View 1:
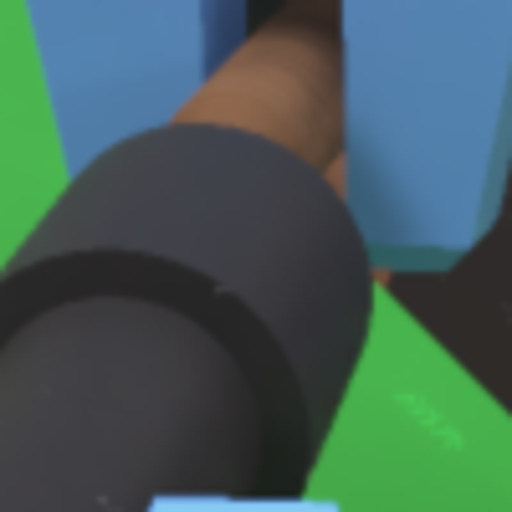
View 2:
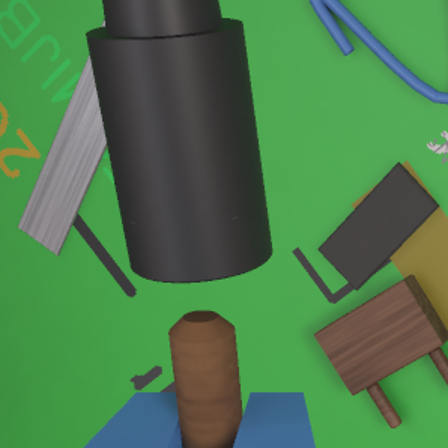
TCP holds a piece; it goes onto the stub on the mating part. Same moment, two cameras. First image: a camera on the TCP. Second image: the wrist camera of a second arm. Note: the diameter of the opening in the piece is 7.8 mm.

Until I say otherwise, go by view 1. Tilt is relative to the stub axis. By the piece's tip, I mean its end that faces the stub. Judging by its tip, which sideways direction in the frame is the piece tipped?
Left
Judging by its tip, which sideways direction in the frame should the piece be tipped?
Right
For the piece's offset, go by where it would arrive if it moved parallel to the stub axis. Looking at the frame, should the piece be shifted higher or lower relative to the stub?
Higher
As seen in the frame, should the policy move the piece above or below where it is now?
Above
